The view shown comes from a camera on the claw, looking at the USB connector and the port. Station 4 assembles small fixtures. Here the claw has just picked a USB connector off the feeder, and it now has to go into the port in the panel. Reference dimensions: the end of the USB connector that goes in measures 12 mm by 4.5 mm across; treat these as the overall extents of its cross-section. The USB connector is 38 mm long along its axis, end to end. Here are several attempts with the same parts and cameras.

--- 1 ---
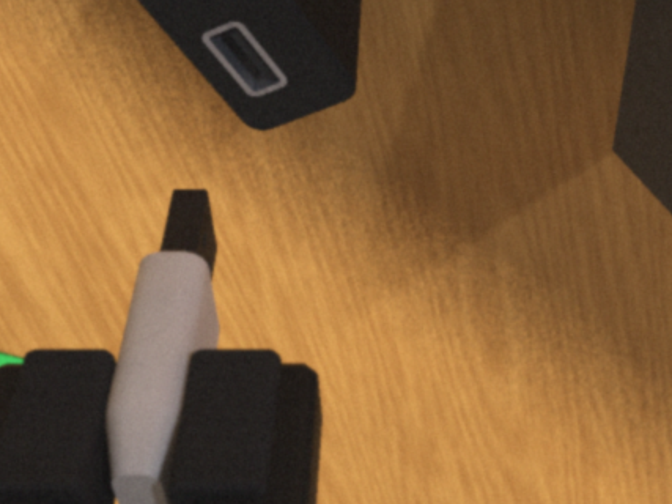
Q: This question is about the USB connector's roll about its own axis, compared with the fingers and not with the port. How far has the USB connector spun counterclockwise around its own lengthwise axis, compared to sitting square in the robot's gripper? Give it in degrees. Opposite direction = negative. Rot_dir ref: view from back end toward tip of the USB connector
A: 0
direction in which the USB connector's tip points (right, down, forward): [0.00, -0.63, 0.78]

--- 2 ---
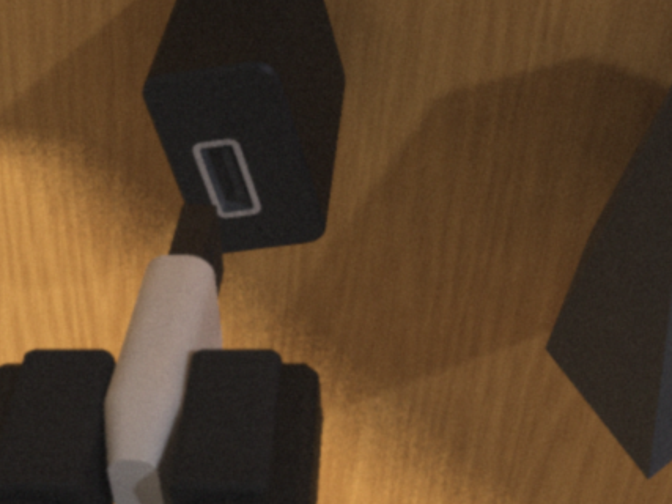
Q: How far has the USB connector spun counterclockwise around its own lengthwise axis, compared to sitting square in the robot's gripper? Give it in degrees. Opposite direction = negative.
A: 0
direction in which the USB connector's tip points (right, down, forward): [0.03, -0.52, 0.85]
